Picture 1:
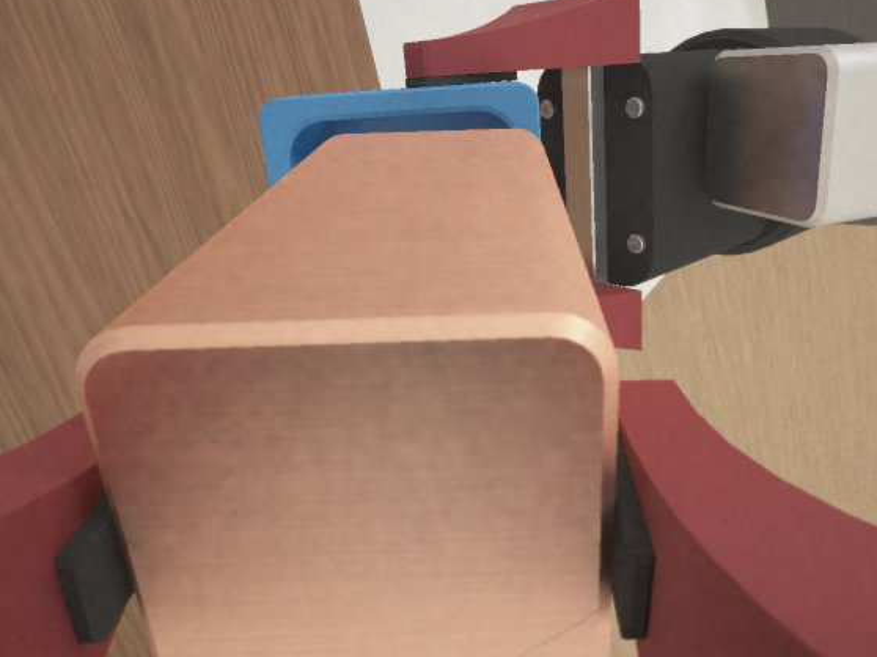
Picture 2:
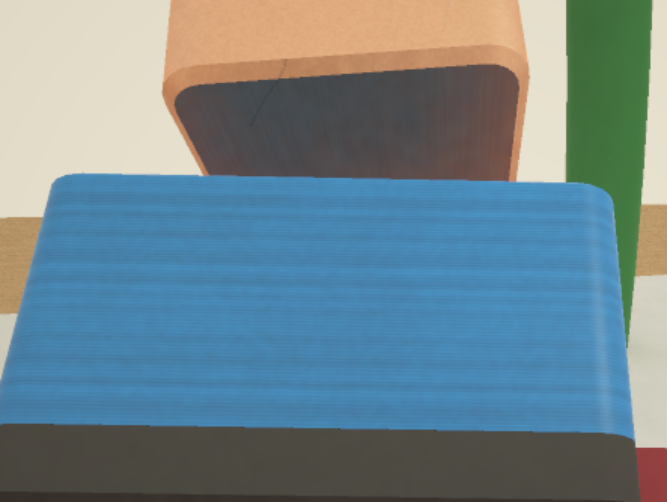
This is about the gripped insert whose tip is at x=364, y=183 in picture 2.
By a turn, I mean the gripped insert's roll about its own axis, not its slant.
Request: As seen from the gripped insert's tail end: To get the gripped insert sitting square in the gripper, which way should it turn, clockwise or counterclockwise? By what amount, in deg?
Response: clockwise, 2 degrees
